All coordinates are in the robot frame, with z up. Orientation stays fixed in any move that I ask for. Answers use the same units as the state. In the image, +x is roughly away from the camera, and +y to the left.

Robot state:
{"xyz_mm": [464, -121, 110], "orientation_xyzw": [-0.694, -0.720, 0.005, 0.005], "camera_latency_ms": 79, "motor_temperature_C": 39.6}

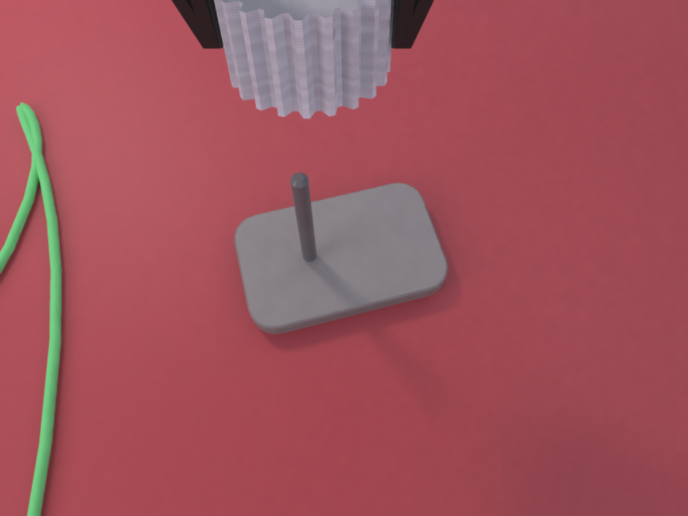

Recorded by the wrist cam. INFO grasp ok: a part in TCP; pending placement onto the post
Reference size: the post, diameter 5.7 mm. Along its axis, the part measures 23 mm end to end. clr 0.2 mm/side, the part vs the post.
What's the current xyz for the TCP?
[464, -121, 110]
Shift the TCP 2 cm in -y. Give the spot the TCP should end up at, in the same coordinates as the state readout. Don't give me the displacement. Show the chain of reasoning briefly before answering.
Now at [464, -121, 110]
Move by [0, -20, 0]
x: 464 + 0 = 464
y: -121 - 20 = -141
z: 110 + 0 = 110
Answer: [464, -141, 110]
